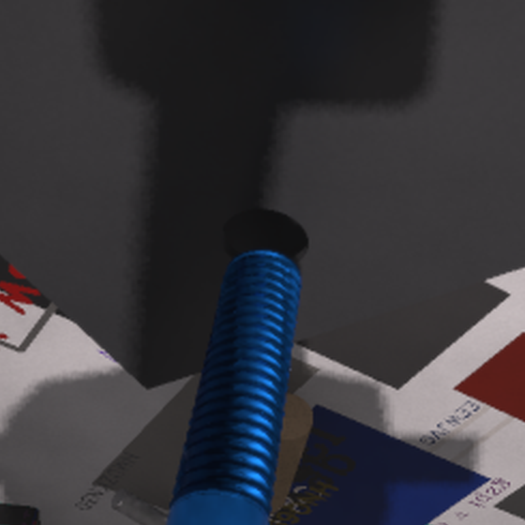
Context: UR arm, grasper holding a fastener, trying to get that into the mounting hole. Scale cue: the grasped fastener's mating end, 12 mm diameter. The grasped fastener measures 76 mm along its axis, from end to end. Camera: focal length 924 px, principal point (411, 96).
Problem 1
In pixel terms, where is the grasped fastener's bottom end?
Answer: (263, 275)

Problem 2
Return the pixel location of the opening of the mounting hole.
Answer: (264, 240)

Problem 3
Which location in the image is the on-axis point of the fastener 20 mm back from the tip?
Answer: (244, 382)

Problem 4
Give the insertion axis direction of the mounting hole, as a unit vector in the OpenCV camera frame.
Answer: [0.01, -0.60, 0.80]

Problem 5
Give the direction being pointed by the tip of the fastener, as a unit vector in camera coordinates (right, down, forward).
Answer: [0.00, -0.56, 0.83]

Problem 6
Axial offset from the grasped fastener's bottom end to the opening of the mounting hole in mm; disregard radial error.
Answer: 4 mm

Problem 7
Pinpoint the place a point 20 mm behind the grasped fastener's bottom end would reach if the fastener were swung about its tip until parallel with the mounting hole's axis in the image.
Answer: (243, 387)

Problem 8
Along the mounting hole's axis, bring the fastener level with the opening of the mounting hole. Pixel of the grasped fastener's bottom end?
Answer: (267, 255)

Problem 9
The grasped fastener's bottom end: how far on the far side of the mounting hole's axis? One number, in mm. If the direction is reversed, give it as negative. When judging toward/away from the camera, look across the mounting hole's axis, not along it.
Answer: +3

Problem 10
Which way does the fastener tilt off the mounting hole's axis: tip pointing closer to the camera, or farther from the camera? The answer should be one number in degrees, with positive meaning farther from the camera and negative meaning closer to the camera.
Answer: +3

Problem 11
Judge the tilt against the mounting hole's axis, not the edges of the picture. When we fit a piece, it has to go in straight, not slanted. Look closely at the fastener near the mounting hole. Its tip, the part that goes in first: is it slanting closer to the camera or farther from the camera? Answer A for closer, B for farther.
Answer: B

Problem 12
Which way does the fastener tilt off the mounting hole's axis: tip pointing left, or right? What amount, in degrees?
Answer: 0°
